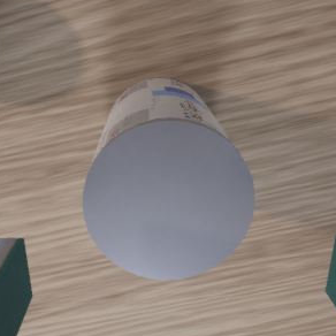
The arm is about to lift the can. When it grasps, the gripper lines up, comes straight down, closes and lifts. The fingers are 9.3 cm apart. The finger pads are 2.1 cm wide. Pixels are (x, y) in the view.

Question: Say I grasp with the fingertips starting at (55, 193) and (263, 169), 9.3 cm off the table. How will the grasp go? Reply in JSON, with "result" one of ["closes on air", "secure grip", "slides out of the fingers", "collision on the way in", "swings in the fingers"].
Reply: {"result": "secure grip"}
